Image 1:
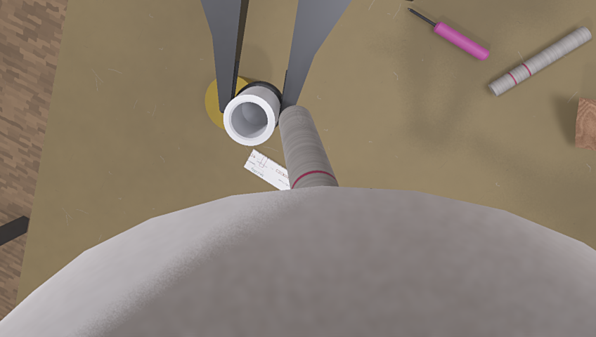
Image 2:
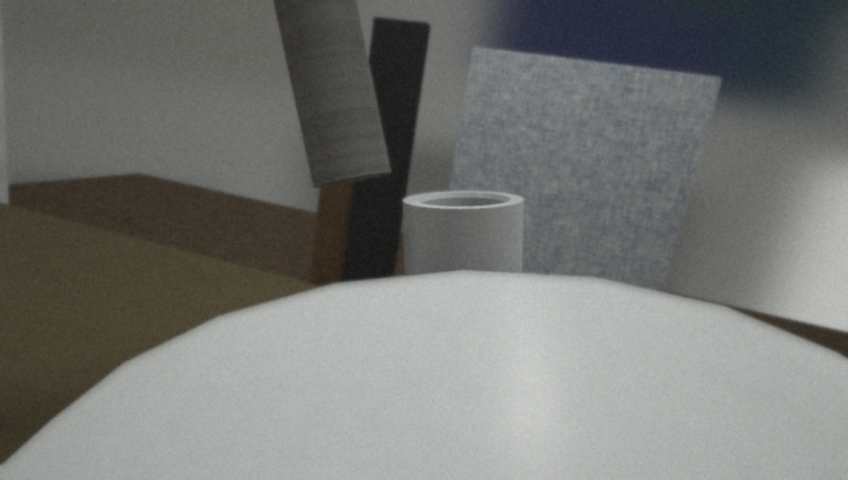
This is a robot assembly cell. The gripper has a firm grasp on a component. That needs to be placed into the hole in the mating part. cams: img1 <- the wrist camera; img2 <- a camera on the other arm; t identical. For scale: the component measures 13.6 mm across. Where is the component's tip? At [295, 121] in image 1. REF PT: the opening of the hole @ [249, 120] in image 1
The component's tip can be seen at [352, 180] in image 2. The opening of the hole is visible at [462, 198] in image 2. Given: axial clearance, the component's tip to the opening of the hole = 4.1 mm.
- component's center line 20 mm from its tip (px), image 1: [301, 142]
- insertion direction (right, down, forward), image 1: [0.05, -0.35, 0.94]
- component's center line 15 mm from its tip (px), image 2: [334, 93]
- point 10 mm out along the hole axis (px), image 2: [462, 142]
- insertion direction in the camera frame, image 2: [0.02, 0.97, 0.22]
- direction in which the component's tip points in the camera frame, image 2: [0.19, 0.98, 0.08]
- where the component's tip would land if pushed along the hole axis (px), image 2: [353, 203]
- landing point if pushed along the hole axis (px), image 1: [295, 119]
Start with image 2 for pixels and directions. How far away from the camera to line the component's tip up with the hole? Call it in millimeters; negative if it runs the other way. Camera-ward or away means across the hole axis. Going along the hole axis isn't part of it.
+2.4
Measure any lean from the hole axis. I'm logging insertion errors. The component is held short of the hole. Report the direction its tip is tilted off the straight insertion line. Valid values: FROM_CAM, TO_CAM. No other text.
TO_CAM
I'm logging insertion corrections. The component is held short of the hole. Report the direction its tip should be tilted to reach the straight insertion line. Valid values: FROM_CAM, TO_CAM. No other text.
FROM_CAM
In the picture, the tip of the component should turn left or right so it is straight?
left
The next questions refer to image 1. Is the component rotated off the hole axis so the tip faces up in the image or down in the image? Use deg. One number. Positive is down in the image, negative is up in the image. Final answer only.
-9
